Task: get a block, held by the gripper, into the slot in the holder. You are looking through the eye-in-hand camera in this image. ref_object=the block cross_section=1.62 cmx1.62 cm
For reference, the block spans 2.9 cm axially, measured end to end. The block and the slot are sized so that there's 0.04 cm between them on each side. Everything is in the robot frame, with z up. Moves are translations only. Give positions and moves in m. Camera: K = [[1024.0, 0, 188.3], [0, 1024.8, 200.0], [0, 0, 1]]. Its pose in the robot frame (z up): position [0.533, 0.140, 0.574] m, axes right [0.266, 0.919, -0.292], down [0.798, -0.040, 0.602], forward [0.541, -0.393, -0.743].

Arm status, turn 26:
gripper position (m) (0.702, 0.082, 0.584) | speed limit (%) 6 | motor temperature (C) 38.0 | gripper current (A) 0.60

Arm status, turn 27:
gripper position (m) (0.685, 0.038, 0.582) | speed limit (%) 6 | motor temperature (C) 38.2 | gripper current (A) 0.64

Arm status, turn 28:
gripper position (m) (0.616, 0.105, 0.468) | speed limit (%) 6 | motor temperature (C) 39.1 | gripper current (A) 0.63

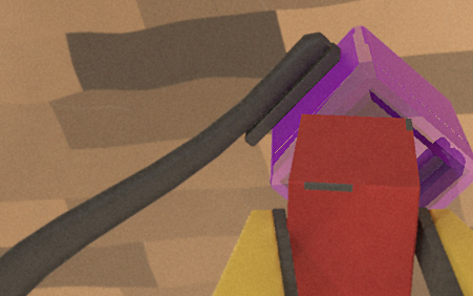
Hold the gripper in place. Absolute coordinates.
(0.616, 0.105, 0.468)
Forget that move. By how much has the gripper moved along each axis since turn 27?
(-0.069, 0.067, -0.114)
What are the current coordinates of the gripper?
(0.616, 0.105, 0.468)
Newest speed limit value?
6%
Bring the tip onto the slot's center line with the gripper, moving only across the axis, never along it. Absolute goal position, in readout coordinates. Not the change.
(0.619, 0.108, 0.468)
